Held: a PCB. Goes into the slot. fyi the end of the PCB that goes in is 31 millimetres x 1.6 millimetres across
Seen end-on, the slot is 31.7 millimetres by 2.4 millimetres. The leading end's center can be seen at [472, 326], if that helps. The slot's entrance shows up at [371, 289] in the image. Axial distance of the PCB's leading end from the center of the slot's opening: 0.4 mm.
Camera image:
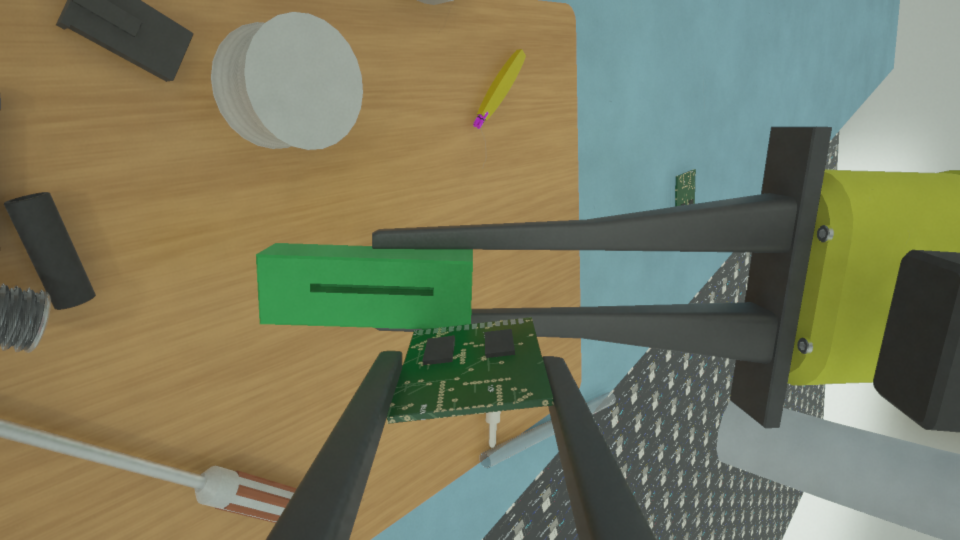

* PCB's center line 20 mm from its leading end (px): [471, 356]
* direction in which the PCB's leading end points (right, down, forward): [0.00, -0.25, 0.97]
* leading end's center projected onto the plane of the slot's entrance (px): [472, 326]
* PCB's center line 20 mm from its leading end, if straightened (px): [473, 355]
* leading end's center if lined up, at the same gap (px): [371, 290]
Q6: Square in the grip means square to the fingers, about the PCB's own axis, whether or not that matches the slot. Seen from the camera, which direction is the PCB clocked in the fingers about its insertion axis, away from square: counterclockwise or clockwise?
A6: counterclockwise
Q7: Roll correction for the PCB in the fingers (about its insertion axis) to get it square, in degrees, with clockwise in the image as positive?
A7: 9°
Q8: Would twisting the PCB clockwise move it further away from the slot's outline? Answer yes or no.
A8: No
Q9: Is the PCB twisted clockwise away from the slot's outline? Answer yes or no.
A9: No
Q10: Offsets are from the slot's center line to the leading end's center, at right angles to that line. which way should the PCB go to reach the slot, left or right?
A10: left
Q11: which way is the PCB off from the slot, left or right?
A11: right
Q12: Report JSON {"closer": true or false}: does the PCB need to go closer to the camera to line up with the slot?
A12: {"closer": true}
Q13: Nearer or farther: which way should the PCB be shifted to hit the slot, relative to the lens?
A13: Nearer
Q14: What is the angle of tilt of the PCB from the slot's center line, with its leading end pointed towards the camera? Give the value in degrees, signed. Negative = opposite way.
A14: +1
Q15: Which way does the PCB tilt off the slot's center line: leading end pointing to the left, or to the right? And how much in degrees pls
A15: 1° right
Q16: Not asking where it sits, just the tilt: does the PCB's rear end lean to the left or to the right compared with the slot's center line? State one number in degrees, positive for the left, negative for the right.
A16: +1
